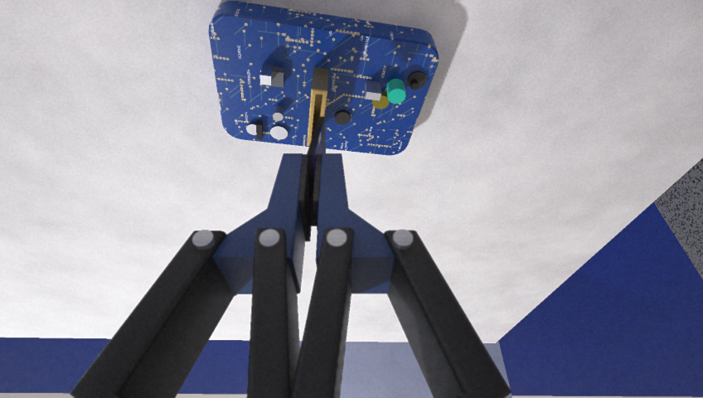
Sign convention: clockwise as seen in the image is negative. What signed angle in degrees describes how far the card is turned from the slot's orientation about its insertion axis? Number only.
9
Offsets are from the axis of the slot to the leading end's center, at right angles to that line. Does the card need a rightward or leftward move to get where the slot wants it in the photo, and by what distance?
Leftward, 3.2 mm
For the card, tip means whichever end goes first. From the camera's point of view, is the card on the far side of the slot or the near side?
The far side
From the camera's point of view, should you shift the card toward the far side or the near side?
The near side
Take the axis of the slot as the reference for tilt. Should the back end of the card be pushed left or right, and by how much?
Right, 4°
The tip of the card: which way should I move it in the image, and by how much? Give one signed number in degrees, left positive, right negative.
4°
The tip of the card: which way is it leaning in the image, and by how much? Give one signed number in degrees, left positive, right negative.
-4°
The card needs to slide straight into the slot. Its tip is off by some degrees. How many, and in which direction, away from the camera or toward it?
21 degrees, away from the camera.
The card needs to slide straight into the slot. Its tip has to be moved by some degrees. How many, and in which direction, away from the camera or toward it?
21 degrees, toward the camera.
